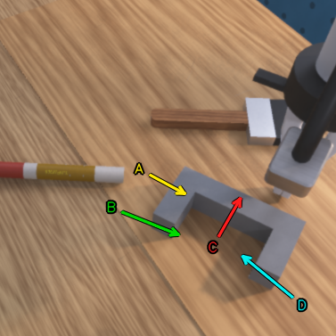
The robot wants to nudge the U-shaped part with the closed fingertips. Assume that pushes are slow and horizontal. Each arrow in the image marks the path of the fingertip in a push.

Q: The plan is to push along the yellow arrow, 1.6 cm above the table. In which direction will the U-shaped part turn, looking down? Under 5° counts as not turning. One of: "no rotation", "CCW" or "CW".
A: no rotation
